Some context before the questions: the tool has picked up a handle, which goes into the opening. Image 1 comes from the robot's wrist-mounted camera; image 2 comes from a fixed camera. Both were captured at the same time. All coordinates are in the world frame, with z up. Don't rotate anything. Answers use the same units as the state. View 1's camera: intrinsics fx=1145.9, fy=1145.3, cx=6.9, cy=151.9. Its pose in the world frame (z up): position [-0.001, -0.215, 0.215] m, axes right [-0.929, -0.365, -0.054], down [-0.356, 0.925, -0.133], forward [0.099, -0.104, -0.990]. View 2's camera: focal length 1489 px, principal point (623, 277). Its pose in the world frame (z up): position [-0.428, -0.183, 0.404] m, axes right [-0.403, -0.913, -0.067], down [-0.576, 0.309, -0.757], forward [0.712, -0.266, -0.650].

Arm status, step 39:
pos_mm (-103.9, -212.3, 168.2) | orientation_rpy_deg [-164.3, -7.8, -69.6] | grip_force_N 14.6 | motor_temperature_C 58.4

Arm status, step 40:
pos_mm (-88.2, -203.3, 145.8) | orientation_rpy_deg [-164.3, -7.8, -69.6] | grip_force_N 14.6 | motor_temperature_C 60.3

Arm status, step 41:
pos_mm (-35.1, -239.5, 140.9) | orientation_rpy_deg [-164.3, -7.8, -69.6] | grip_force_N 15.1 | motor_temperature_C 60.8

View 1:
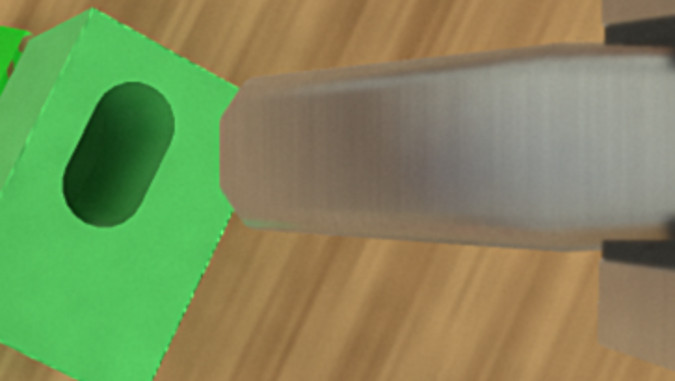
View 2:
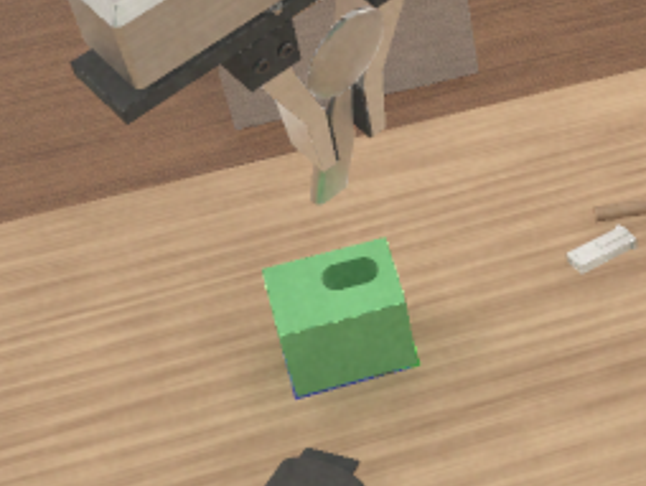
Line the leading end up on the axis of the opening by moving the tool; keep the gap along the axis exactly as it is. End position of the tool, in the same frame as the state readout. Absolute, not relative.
(-36.6, -240.5, 140.5)

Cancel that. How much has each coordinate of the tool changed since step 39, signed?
(68.8, -27.2, -27.3)
